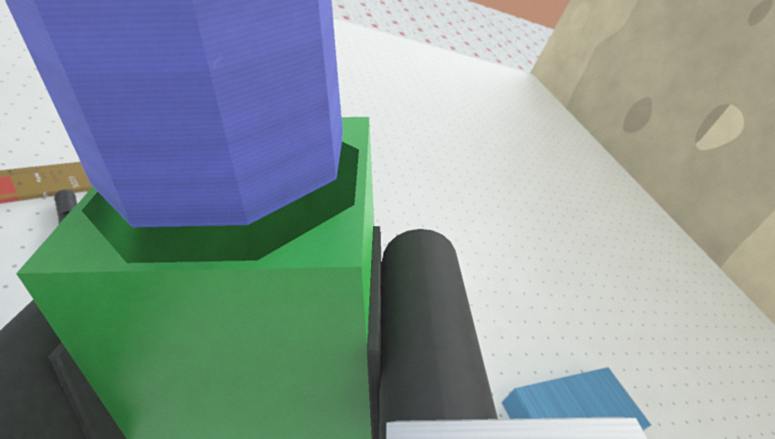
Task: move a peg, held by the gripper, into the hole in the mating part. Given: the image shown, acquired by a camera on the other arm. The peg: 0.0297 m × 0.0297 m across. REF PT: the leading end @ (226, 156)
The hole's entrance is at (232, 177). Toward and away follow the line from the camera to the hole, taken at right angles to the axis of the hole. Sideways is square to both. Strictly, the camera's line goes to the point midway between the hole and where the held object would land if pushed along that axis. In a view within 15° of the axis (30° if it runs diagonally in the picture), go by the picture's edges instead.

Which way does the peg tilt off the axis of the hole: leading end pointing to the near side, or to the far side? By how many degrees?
0°

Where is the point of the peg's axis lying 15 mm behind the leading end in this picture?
(196, 38)

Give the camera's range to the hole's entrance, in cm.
6.8 cm

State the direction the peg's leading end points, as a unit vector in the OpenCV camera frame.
[0.02, 0.80, 0.60]

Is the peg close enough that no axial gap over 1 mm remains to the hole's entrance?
no

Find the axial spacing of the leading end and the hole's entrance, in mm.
3 mm

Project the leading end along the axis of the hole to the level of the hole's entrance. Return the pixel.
(232, 177)
